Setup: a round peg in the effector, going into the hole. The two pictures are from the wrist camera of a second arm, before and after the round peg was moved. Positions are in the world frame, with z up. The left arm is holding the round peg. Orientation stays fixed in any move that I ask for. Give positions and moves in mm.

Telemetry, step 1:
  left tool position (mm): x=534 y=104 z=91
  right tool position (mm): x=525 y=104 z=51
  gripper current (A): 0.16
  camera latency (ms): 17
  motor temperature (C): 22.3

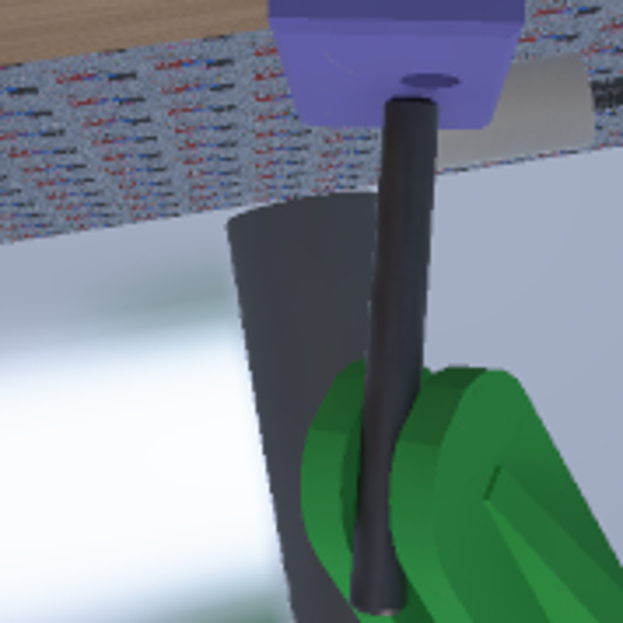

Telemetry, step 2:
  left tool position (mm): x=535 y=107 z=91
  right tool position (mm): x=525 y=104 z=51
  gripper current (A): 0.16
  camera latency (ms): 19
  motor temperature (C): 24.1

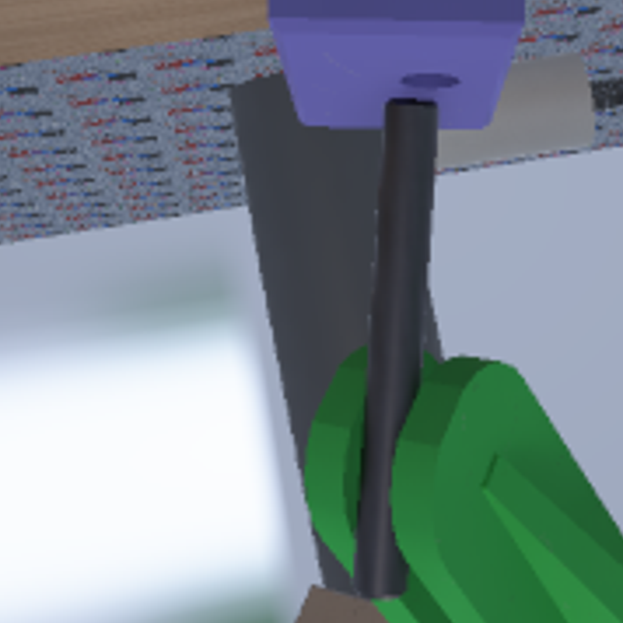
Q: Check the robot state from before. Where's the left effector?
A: x=535 y=107 z=91

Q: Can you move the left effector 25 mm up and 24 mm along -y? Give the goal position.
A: x=535 y=83 z=116
